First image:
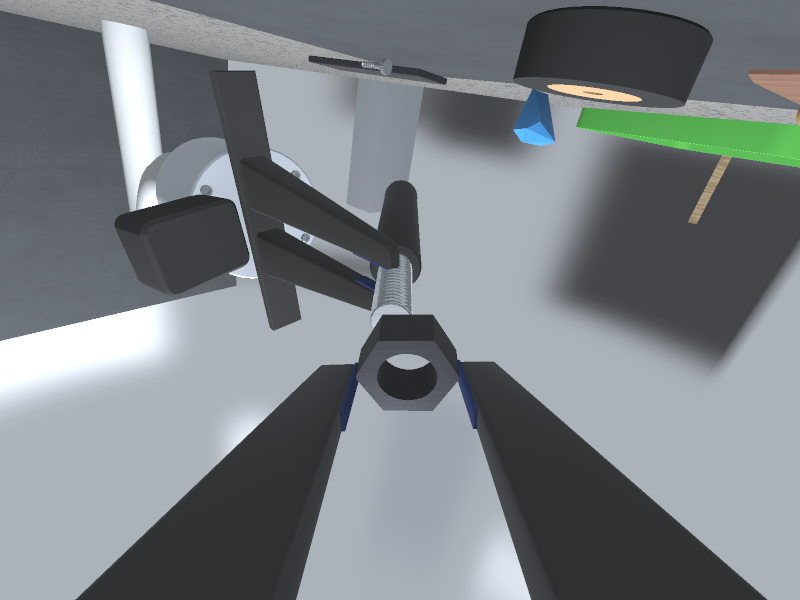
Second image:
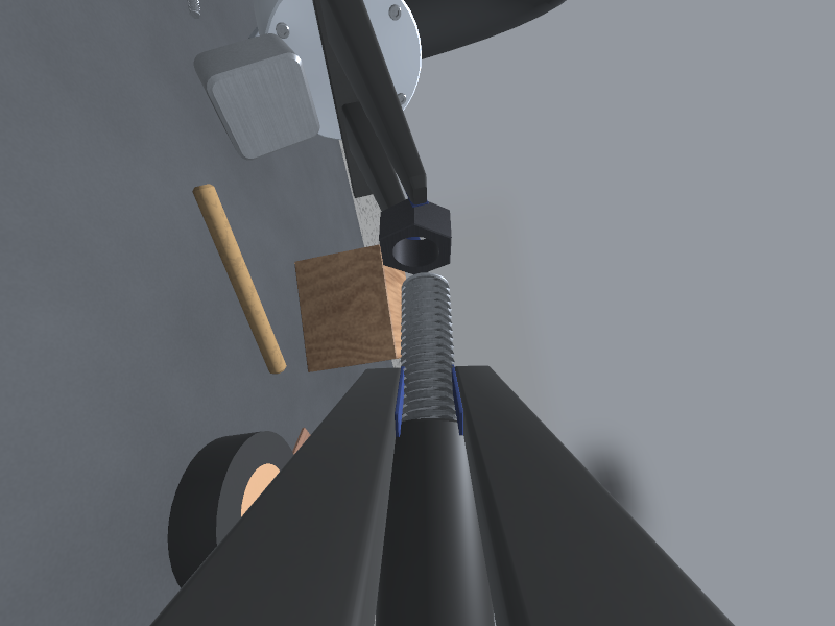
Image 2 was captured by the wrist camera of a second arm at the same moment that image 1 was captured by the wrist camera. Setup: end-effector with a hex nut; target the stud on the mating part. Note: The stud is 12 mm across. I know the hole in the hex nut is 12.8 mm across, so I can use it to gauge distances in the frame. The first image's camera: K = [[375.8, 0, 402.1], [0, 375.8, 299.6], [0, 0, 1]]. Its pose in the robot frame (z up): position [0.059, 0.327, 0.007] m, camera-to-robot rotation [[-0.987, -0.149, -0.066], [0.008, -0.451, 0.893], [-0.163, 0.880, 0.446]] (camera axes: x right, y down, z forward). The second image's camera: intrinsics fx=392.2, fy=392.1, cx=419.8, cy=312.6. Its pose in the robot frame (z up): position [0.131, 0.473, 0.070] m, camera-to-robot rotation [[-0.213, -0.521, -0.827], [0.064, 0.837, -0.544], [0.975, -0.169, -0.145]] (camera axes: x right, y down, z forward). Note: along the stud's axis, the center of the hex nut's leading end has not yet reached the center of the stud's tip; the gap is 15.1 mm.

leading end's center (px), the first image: (408, 348)
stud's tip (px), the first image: (391, 321)
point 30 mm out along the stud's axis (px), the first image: (385, 402)
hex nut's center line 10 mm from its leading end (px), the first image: (407, 377)
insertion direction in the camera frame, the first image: [0.02, -0.49, 0.87]
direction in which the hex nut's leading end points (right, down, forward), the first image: [0.04, -0.50, 0.86]
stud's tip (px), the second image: (425, 286)
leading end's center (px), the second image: (415, 252)
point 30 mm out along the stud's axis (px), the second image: (423, 201)
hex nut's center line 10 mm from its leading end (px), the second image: (415, 225)
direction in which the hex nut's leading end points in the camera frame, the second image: [0.01, 0.86, -0.52]
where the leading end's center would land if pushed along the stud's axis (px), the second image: (416, 297)
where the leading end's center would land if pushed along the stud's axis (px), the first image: (408, 314)
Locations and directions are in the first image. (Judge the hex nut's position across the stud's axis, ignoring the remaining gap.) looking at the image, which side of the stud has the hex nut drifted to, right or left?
right
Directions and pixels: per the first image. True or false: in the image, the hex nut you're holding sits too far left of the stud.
False
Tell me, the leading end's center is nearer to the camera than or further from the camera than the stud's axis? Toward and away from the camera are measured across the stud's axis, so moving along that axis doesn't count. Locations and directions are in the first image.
nearer
